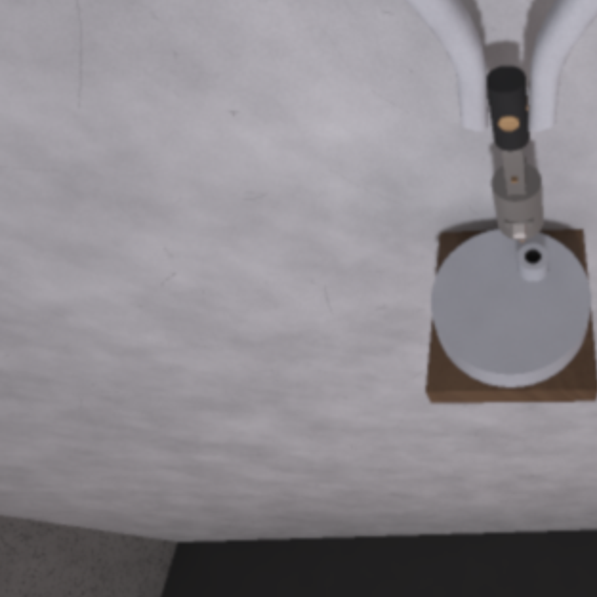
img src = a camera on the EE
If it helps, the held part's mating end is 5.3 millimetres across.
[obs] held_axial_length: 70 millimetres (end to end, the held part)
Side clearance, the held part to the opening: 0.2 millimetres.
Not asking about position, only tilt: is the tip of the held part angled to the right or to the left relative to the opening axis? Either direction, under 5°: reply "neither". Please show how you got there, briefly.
Tip at [522, 236]
50 mm back along its center line: [511, 135]
If it were straight, that would be at [519, 134]
The difference has a component of 8.0 px to the left
At about 3.73 px/mm, that's 8.0 / 3.73 = 2.1 mm
Its back end leans asin(2.1 / 50) = 2° that way, so its tip points to the right
Answer: neither
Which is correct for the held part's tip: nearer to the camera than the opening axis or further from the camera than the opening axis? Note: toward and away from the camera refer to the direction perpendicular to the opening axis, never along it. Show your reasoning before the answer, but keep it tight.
Tip at [522, 236], opening at [532, 256]
Gap along the axis ≈ 10.8 mm
Pushed straight in, it lands at [522, 252]
Its miss has a component of 3.9 px further from the camera
Scale that way ≈ 2.44 px/mm
Offset = 3.9 / 2.44 = 1.6 mm
Answer: further
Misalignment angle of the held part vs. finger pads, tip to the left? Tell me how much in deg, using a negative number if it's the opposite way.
-4
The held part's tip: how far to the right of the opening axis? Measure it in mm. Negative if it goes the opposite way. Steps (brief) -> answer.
Tip at [522, 236], opening at [532, 256]
Gap along the axis ≈ 10.8 mm
Pushed straight in, it lands at [522, 252]
Its miss has a component of 10.3 px to the left
Scale that way ≈ 2.83 px/mm
Offset = 10.3 / 2.83 = 3.6 mm
Answer: -3.6
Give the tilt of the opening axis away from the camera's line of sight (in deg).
31
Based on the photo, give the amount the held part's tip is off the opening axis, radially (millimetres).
4.0
